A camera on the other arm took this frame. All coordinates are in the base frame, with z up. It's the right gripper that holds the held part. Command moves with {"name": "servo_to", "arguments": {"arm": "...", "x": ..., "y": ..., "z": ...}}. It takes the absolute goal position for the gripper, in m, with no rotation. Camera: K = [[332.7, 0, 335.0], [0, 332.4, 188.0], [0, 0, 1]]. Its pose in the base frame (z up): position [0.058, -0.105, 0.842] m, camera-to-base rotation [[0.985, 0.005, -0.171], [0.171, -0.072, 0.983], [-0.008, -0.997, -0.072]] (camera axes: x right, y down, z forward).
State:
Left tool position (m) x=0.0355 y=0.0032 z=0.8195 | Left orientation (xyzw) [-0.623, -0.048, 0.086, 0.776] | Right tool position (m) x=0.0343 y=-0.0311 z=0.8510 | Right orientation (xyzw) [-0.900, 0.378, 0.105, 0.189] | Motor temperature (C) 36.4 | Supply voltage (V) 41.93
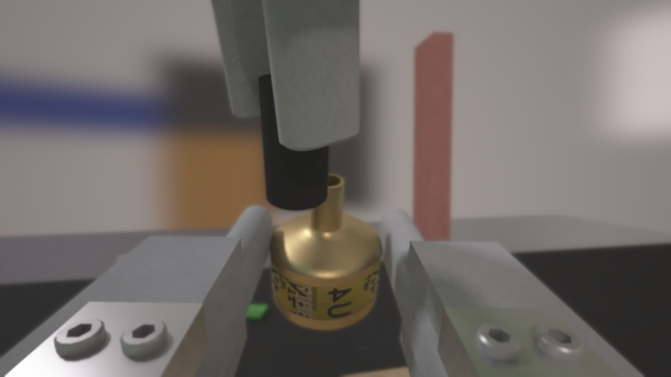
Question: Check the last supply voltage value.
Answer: 41.93 V

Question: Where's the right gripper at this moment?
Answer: x=0.0343 y=-0.0311 z=0.8510
